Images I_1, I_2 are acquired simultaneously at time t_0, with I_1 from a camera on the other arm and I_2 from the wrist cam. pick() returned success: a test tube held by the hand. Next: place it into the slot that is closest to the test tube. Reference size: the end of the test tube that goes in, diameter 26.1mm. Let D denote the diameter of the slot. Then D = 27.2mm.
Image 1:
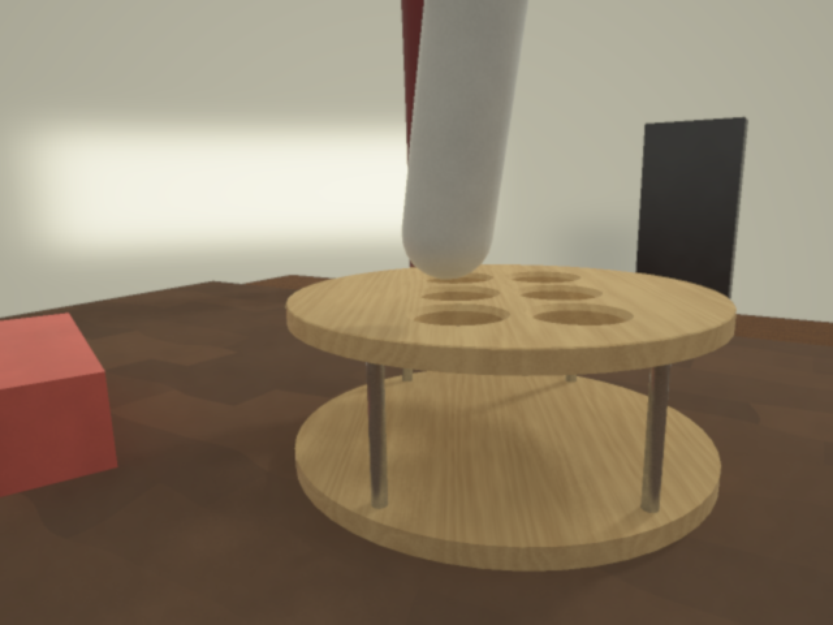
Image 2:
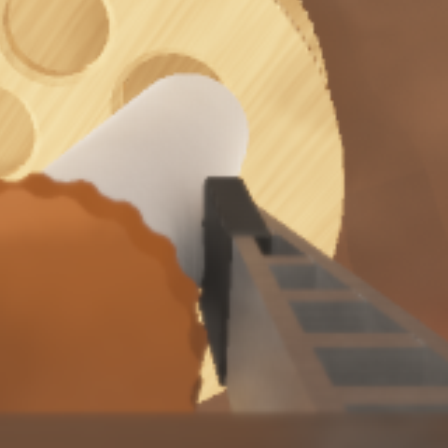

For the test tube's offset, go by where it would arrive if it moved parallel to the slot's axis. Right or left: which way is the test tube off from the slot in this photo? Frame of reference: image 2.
It's off to the right.

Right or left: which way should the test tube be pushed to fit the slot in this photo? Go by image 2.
It should be pushed to the left.

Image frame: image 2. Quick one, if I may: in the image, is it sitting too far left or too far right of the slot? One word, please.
right

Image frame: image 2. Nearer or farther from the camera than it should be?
nearer

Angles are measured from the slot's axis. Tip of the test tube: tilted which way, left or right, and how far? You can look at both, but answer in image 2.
5.2° to the right

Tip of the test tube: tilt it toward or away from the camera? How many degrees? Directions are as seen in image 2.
Toward, 7.6°
